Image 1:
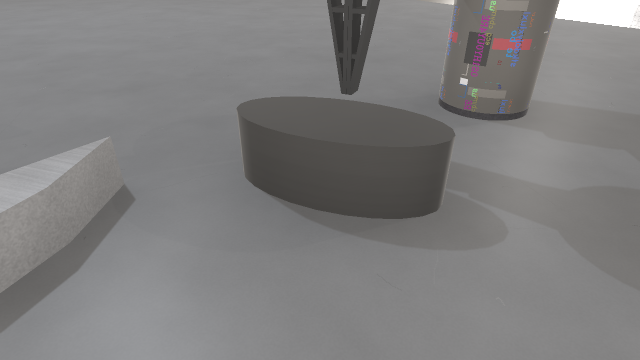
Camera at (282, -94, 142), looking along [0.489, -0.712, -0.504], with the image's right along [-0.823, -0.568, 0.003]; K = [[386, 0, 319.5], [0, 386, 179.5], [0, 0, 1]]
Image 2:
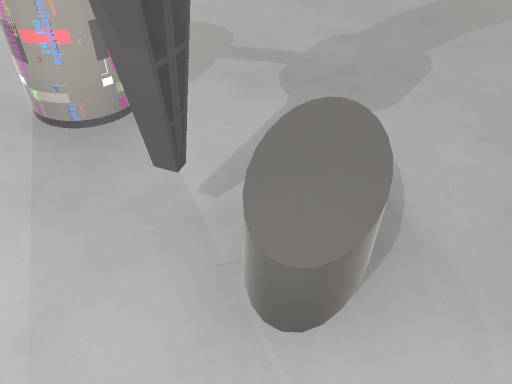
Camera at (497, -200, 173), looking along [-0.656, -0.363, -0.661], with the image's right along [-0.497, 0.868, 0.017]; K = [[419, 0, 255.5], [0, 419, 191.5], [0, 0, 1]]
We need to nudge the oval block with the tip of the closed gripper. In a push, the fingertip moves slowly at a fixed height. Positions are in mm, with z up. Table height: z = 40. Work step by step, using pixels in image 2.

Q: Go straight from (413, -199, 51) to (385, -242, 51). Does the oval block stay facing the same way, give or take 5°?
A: Center of mass: (316, 196)
Path: (382, 329) to (299, 225)
Looking along the push, its line passes 11 mm left of the center of mass.
Pushing on the left turns it clockwise.
Answer: No
